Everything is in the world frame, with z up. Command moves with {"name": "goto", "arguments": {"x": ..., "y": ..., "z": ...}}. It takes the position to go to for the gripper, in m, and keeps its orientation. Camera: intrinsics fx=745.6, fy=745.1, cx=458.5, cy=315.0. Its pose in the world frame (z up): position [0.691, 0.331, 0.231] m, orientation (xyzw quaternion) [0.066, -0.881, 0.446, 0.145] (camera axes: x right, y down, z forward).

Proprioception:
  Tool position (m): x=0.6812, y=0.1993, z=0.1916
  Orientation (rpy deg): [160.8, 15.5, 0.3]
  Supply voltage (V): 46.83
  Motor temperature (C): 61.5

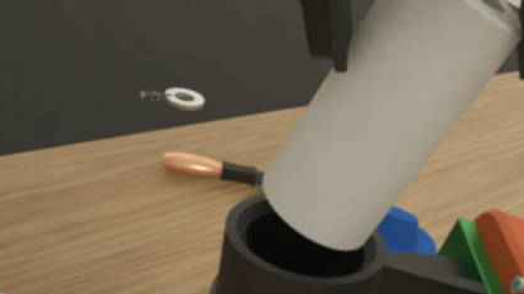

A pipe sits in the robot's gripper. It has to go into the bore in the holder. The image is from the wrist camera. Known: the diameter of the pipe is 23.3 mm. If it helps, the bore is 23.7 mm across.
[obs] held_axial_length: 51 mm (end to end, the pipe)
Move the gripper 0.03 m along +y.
{"name": "goto", "arguments": {"x": 0.6812, "y": 0.2293, "z": 0.1916}}
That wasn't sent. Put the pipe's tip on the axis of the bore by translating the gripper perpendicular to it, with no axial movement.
{"name": "goto", "arguments": {"x": 0.6814, "y": 0.2032, "z": 0.1916}}
